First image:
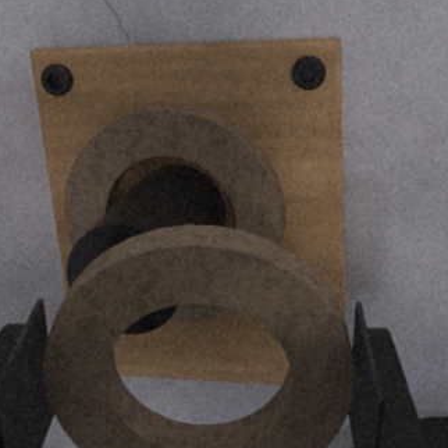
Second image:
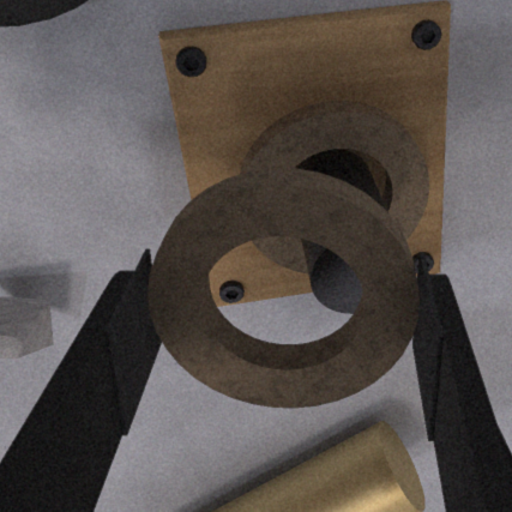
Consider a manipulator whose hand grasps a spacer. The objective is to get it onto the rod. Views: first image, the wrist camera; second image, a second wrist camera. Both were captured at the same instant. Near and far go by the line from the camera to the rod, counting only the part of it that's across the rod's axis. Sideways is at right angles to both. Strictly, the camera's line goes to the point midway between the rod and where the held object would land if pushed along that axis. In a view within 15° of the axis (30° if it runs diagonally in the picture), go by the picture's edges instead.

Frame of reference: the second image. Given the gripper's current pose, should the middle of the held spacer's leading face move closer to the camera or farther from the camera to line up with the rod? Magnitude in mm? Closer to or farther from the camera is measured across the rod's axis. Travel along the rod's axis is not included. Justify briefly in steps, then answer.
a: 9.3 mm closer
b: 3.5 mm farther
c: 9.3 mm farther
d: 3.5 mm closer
The second image: leading end at (286, 283), rod at (360, 275)
The first image: leading end at (201, 355), rod at (123, 281)
Let g be the gap along the axis, d the offset away from the second image's camera, and s the offset to the right in the second image
s ≈ -12.9 mm
In the second image it looks -2.4 mm out along the axis: 0.67 g + 0.74 d + 0.06 s = -2.4
In the first image it looks 1.5 mm out along the axis: 0.54 g - 0.57 d + 0.62 s = 1.5
Solving: g = 7.8 mm, d = -9.3 mm
=> c
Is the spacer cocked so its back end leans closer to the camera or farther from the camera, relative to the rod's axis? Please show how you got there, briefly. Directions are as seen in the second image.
Leading end at (286, 283)
10 mm back along its center line: (281, 322)
If it were straight, that would be at (292, 326)
The difference has a component of 5.8 px closer to the camera
At about 4.89 px/mm, that's 5.8 / 4.89 = 1.2 mm
Its back end leans asin(1.2 / 10) = 7° that way, so its leading end points farther from the camera
=> Closer
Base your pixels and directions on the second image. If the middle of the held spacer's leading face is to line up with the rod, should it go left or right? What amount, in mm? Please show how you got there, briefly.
Leading end at (286, 283), rod at (360, 275)
Gap along the axis ≈ 7.8 mm
Pushed straight on, it lands at (281, 254)
Its miss has a component of 71.5 px left
Scale that way ≈ 5.54 px/mm
Offset = 71.5 / 5.54 = 12.9 mm
=> Right, 12.9 mm
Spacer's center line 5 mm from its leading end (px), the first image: (199, 377)
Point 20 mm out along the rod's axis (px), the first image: (70, 348)
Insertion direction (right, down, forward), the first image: [0.19, -0.31, 0.93]
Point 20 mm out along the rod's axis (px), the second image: (386, 358)
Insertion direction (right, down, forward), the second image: [-0.15, -0.48, 0.87]
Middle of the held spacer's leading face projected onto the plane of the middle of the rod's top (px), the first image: (213, 328)
